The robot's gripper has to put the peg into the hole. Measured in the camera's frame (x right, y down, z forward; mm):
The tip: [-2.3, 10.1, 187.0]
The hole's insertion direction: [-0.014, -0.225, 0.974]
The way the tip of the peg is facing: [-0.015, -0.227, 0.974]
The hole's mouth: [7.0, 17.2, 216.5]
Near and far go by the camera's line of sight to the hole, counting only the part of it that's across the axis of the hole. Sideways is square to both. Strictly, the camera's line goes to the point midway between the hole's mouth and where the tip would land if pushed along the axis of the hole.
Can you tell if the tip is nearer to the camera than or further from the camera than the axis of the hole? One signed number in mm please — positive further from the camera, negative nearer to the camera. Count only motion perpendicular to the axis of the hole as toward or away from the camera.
-14.3

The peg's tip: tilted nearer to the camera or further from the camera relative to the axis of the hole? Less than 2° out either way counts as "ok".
ok

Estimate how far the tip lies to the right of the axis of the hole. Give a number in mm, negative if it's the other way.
-8.6
